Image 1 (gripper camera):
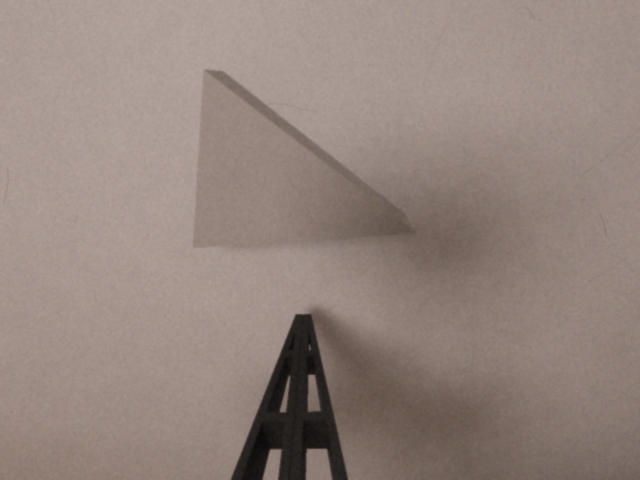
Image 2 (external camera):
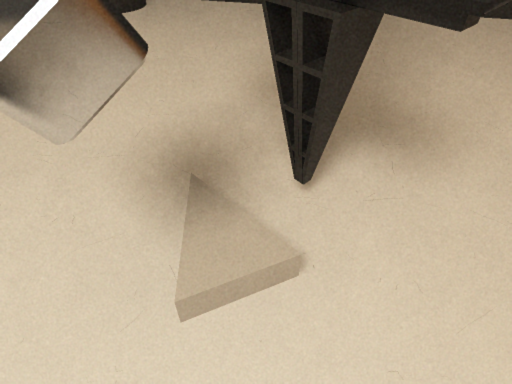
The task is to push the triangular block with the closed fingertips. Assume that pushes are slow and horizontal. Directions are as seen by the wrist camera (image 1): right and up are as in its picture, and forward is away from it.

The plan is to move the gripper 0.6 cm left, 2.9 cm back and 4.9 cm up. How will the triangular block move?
It slides along with almost no turn.

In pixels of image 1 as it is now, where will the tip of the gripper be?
(283, 208)

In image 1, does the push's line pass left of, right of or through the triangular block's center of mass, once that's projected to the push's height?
Through it
